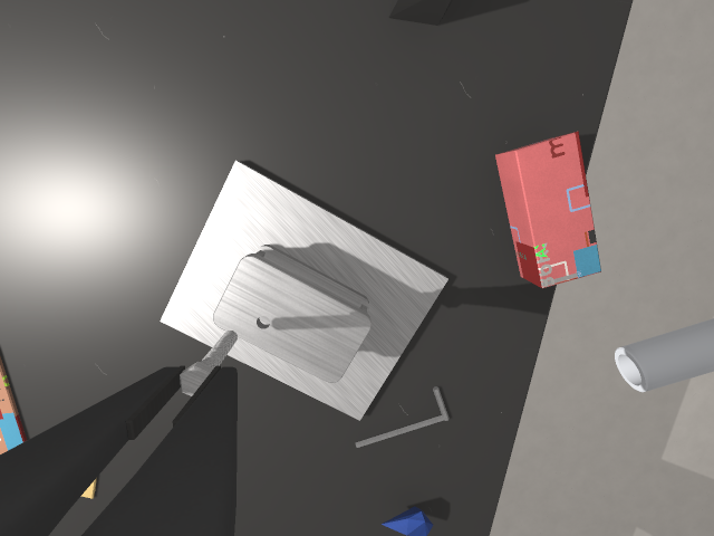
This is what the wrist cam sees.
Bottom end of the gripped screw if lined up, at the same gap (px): (253, 336)
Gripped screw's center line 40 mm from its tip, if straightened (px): (188, 386)
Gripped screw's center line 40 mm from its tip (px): (199, 378)
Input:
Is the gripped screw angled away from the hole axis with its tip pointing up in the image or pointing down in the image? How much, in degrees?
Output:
Down, 4 deg
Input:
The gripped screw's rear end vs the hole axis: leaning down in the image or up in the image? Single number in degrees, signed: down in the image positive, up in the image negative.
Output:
-4
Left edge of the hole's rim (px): (256, 322)
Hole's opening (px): (263, 322)
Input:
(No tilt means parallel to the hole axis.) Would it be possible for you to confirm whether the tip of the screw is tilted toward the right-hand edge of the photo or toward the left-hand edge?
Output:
It is tilted toward the left-hand edge.
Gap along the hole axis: 16 mm
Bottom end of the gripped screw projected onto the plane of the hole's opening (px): (242, 323)
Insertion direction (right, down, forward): [0.00, -0.21, 0.98]
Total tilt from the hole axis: 6 deg
